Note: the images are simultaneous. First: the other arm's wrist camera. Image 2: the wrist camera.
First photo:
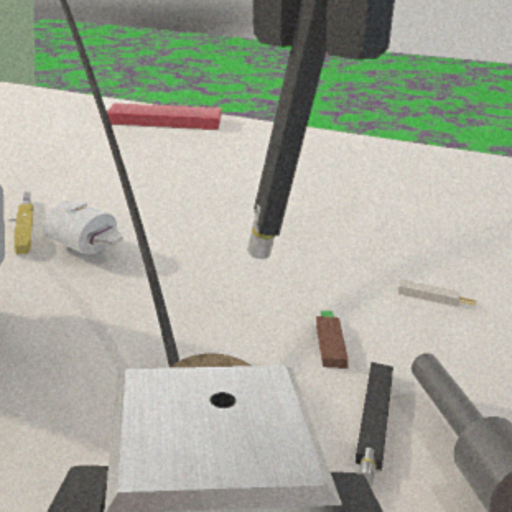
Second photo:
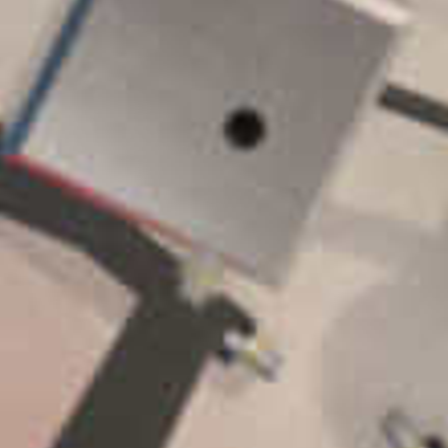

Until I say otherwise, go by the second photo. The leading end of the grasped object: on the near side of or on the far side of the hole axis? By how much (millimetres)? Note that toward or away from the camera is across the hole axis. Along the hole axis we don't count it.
0.5 mm to the far side
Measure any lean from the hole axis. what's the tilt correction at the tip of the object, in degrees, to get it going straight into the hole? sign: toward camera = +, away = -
+4°
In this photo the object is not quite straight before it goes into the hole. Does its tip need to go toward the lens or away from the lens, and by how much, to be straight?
Toward the lens, 4°
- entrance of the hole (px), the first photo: (222, 400)
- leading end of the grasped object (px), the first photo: (258, 251)
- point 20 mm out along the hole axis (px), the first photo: (225, 289)
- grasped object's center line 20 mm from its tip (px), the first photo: (285, 143)
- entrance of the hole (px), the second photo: (244, 129)
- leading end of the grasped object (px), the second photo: (204, 271)
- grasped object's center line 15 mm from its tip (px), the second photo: (161, 351)
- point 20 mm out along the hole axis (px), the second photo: (266, 209)
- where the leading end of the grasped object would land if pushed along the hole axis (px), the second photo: (182, 147)
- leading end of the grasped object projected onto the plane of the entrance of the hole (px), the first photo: (253, 418)
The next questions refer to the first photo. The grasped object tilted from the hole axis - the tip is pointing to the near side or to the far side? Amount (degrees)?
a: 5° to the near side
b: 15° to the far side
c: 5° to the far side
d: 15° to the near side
b
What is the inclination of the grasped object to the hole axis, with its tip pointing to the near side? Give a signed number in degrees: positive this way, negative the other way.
-15
